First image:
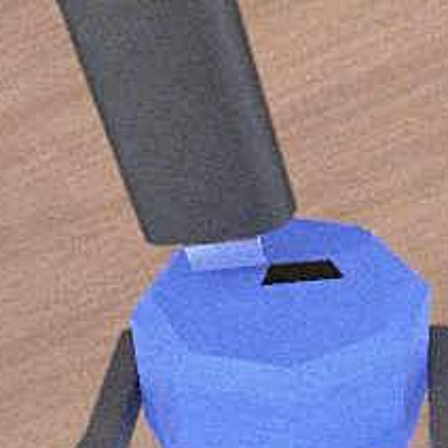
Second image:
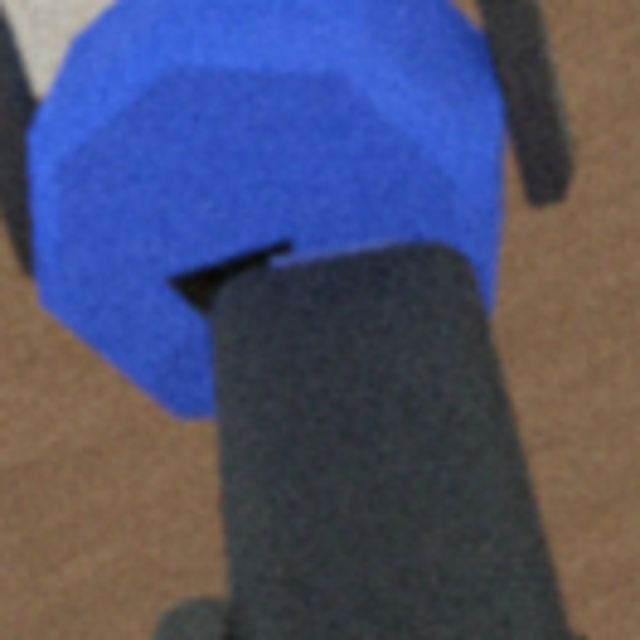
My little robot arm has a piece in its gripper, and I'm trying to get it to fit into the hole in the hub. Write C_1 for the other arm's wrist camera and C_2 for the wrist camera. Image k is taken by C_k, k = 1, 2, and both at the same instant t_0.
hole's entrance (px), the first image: (301, 271)
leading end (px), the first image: (232, 259)
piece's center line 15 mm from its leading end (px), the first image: (192, 137)
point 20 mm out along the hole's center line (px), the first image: (293, 104)
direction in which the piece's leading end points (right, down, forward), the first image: [0.19, 0.86, 0.47]
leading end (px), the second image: (338, 267)
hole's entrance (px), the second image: (238, 282)
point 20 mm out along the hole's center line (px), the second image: (187, 467)
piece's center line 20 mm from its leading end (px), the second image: (366, 432)
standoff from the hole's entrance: 2.3 mm
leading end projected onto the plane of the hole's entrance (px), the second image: (343, 248)
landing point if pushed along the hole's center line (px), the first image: (234, 277)
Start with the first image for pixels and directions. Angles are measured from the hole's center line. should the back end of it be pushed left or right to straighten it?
right
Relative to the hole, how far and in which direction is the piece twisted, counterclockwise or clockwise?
It's twisted 14.1° clockwise.
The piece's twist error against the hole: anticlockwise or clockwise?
The twist error is clockwise.
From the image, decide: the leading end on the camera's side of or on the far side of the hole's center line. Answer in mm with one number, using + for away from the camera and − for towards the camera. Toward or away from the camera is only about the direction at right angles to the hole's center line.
-0.2
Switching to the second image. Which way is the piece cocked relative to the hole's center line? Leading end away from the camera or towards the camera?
away
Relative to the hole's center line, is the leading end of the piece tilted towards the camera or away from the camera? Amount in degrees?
6.2° away
